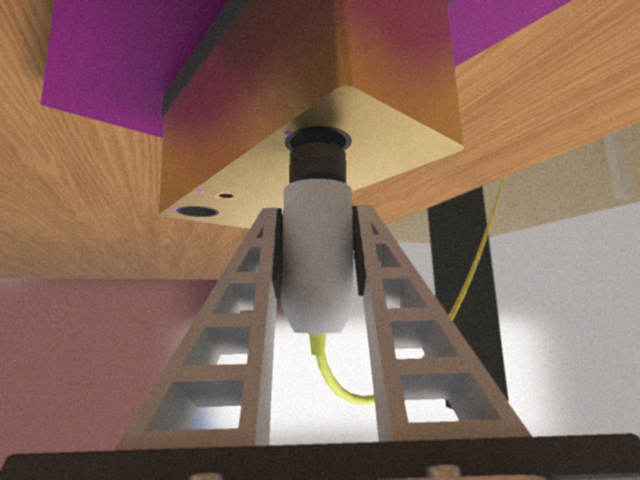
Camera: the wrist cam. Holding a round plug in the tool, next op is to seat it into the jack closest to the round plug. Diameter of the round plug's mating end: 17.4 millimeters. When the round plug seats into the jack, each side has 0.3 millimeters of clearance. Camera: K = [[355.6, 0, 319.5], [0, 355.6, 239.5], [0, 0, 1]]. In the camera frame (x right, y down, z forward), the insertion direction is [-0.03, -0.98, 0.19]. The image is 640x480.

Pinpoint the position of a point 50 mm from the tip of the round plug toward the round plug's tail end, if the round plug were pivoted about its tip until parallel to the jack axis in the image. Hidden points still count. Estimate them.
[323, 313]
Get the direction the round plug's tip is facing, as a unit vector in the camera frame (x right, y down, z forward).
[0.00, -0.98, 0.20]
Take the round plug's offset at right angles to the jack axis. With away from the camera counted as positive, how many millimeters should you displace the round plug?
3.2 mm
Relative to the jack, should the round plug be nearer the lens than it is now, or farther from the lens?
Farther
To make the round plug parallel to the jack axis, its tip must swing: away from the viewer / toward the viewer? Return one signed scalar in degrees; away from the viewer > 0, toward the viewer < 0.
0
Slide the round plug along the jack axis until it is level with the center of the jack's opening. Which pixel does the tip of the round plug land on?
[317, 138]
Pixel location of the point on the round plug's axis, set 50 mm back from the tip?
[317, 314]
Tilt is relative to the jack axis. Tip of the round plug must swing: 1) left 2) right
1
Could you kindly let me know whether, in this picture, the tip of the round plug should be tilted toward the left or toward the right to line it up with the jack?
The tip should be tilted toward the left.
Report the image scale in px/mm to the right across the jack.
3.1
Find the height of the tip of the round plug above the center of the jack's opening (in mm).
3.2 mm
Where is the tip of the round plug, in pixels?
[317, 147]
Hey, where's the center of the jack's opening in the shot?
[318, 143]
